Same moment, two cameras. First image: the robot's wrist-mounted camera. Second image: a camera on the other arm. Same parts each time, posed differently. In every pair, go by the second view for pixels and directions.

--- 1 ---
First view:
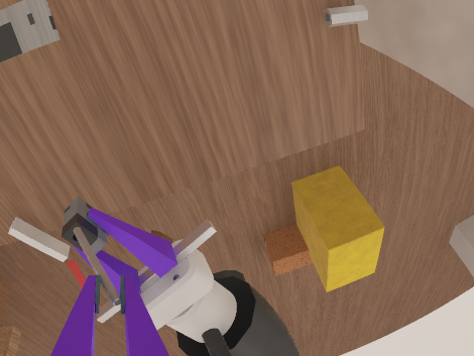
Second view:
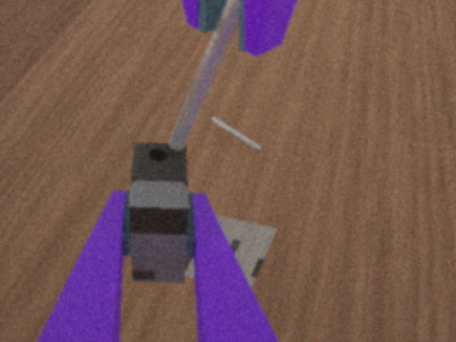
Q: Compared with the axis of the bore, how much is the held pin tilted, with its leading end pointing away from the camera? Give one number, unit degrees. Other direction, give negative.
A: 15
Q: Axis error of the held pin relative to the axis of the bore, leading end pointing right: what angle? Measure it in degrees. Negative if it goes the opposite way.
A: -12
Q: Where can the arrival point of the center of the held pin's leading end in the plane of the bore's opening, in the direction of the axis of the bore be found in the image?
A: (176, 145)

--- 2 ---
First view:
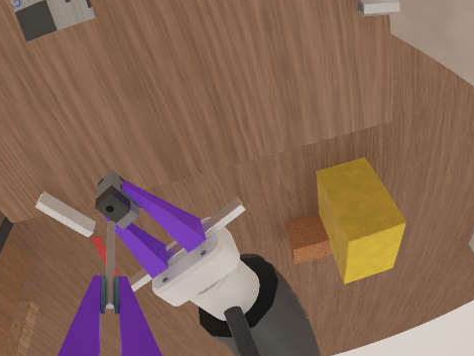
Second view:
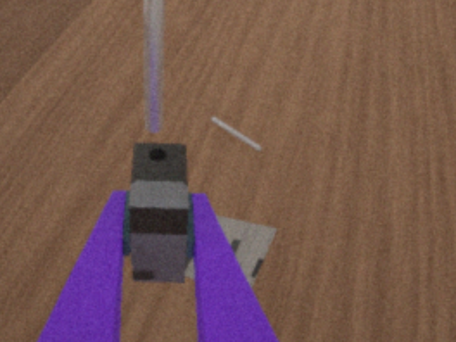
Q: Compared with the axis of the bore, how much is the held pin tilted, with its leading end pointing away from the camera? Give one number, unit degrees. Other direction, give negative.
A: 1
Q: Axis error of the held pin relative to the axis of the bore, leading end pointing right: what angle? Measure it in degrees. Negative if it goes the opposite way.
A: 1
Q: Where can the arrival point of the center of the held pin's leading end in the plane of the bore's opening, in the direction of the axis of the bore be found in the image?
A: (153, 160)

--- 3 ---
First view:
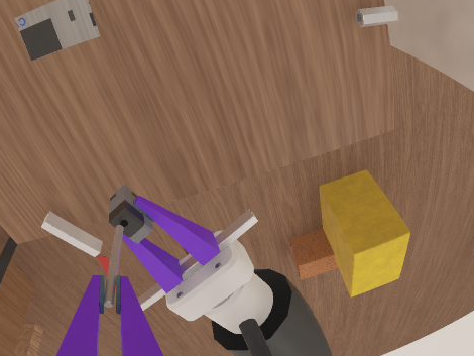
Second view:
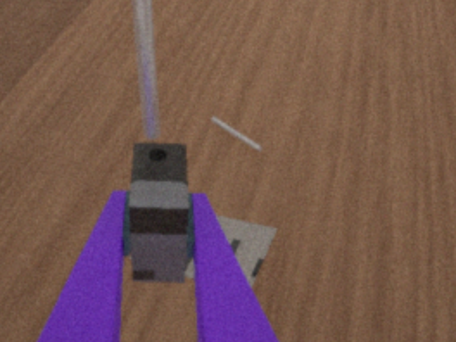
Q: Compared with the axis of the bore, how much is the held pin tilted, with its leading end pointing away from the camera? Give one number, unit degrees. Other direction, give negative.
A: -3
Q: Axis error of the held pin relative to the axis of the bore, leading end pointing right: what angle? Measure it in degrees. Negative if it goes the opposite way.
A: 5
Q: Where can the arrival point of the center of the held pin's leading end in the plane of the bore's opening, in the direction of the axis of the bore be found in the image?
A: (152, 149)

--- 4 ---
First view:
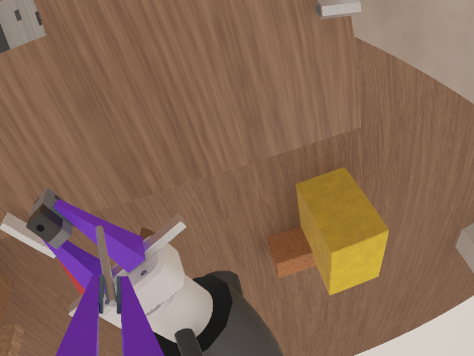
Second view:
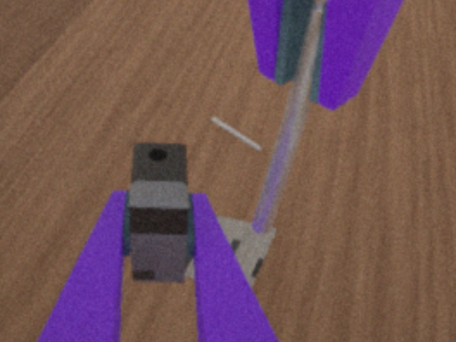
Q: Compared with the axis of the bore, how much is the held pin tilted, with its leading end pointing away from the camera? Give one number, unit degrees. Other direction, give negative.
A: 4
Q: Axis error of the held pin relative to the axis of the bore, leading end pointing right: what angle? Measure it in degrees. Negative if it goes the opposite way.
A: -4
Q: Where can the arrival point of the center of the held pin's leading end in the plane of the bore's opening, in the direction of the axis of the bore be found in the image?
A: (260, 228)

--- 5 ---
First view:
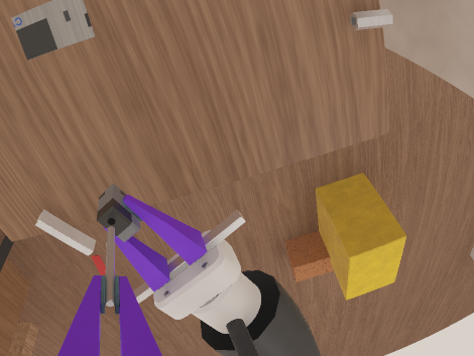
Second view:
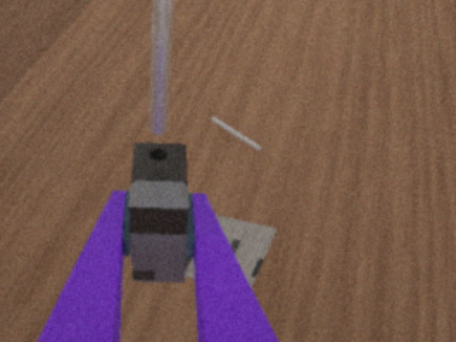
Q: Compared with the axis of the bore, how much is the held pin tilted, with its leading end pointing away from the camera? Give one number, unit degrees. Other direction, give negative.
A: 0
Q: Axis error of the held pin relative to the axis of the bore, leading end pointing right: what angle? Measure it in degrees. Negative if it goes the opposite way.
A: 0
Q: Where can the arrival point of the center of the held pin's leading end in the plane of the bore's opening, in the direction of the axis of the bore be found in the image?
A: (157, 154)

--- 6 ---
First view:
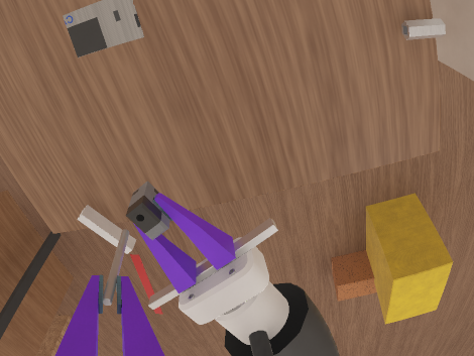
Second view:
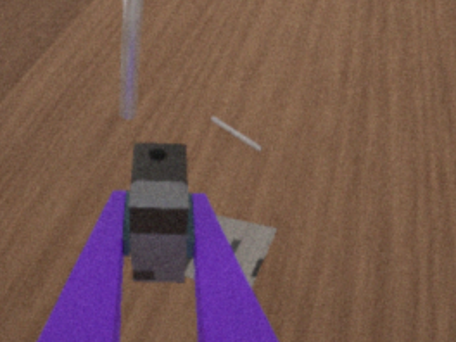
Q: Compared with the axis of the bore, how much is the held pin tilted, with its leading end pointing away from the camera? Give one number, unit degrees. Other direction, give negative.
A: -1
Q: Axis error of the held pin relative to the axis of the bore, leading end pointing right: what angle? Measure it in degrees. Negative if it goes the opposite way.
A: -2
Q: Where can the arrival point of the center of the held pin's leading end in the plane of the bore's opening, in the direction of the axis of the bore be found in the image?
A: (128, 147)
